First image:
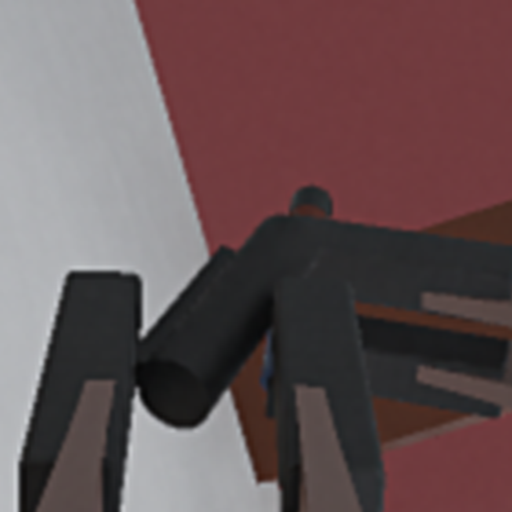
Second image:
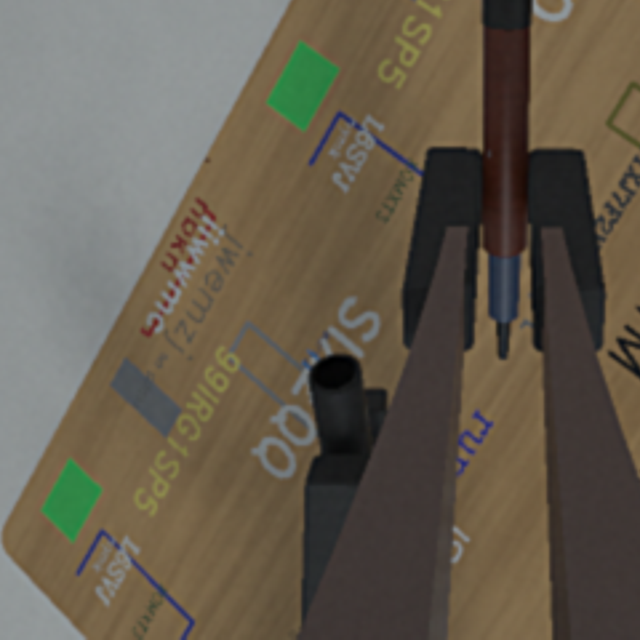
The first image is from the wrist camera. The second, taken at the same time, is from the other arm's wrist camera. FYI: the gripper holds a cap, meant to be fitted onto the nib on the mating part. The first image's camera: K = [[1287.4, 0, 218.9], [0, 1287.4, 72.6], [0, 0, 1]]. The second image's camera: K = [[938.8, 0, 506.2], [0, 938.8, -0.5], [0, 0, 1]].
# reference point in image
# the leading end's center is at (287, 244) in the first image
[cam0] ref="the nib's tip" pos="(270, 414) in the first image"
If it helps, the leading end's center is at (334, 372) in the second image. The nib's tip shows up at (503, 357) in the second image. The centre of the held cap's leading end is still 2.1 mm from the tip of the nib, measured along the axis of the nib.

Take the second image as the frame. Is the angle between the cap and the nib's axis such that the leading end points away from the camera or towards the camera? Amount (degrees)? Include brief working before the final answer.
Leading end at (334, 372)
20 mm back along its center line: (346, 447)
If it were straight, that would be at (337, 469)
The difference has a component of 18.2 px away from the camera
At about 3.52 px/mm, that's 18.2 / 3.52 = 5.2 mm
Its tail end leans asin(5.2 / 20) = 15° that way, so its leading end points towards the camera
Final answer: towards, 15 degrees
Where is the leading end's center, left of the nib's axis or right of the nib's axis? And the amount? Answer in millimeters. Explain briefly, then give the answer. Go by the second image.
Leading end at (334, 372), nib at (503, 357)
Gap along the axis ≈ 2.1 mm
Pushed straight on, it lands at (334, 362)
Its miss has a component of 168.7 px left
Scale that way ≈ 5.46 px/mm
Offset = 168.7 / 5.46 = 30.9 mm
Final answer: left, 30.9 mm
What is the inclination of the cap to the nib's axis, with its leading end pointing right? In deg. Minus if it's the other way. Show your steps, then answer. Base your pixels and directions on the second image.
Leading end at (334, 372)
20 mm back along its center line: (346, 447)
If it were straight, that would be at (337, 469)
The difference has a component of 7.4 px right
At about 5.33 px/mm, that's 7.4 / 5.33 = 1.4 mm
Its tail end leans asin(1.4 / 20) = 4° that way, so its leading end points left
Final answer: -4
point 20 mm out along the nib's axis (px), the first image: (254, 500)
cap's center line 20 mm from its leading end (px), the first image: (231, 317)
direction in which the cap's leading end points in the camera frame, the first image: [0.41, -0.37, 0.83]
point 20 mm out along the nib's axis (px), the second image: (501, 453)
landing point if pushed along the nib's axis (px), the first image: (289, 237)
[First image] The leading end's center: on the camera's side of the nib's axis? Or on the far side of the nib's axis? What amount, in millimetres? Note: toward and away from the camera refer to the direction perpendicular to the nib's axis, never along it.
camera's side, 30.8 mm
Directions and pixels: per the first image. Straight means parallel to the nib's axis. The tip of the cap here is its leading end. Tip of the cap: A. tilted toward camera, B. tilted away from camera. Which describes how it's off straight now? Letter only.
A
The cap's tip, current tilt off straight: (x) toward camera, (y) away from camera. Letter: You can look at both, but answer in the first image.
x
